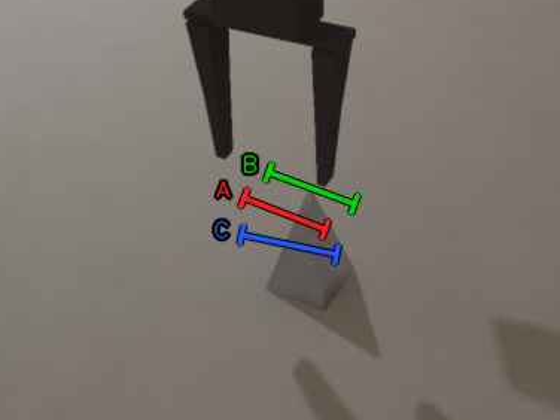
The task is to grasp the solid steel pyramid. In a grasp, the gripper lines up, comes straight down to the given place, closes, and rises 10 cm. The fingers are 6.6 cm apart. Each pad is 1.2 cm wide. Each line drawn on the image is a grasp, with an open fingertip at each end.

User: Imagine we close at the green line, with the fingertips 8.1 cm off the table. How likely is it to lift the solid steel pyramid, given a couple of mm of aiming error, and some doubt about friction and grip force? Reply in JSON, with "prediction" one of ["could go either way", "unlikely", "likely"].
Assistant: {"prediction": "unlikely"}
